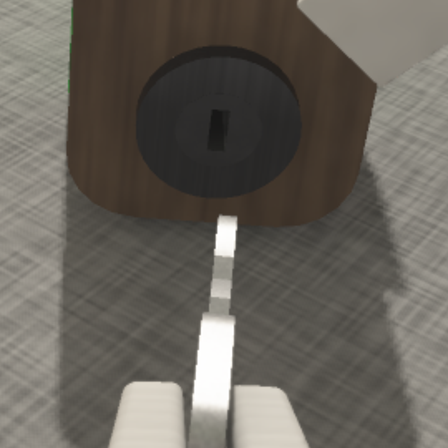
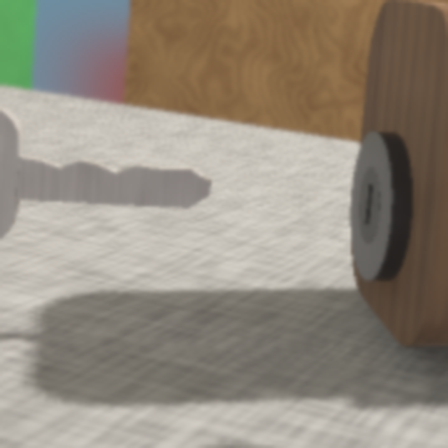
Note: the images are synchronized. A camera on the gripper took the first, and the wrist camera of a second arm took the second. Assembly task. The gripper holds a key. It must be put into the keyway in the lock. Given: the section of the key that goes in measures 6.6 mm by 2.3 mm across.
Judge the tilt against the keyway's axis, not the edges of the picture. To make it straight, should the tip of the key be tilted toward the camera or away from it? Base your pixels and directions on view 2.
The tip should be tilted 5° away from the camera.

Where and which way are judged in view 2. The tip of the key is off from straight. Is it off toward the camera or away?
toward

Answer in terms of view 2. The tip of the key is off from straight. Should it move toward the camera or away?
away

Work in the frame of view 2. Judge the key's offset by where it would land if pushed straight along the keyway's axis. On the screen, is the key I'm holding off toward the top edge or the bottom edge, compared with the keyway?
top
